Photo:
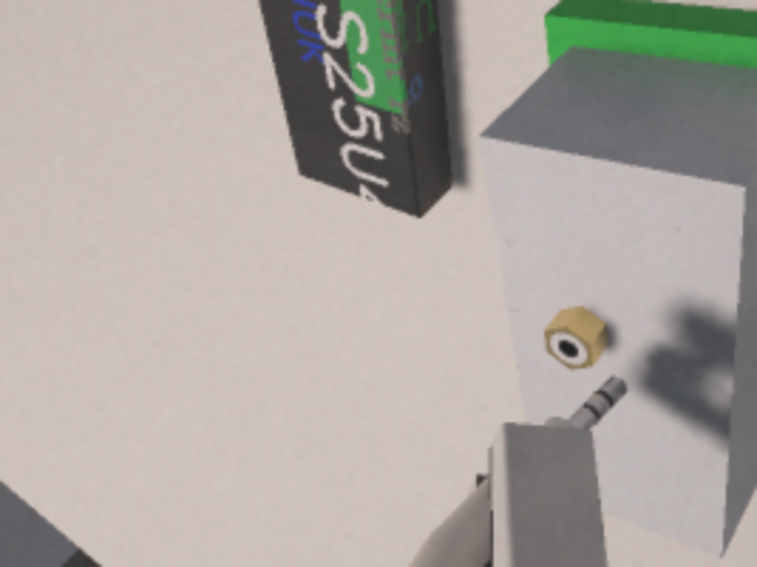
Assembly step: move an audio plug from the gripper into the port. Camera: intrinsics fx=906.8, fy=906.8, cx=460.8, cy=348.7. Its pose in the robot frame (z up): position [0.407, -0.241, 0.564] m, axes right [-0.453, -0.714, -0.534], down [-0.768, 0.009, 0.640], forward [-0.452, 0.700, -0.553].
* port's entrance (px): (568,348)
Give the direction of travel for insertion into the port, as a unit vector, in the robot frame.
[0.00, 0.00, -1.00]
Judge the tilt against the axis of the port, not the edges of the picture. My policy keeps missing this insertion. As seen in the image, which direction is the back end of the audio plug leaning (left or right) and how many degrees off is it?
Left, 8 degrees
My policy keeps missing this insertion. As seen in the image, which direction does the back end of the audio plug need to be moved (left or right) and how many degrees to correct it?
Right, 8 degrees
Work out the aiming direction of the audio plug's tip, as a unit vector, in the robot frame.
[-0.11, -0.09, -0.99]
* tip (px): (619,383)
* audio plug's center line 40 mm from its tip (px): (448,558)
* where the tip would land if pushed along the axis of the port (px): (624,376)
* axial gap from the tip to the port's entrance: 1.7 mm
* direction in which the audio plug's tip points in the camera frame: [0.65, -0.55, 0.53]
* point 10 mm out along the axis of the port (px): (537,391)
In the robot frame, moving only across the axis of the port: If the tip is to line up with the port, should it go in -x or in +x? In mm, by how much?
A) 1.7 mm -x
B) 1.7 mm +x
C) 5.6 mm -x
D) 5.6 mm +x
D
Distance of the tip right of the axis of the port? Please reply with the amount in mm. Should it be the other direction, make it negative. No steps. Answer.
+9.5
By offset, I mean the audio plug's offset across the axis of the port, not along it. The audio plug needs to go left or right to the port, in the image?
Left
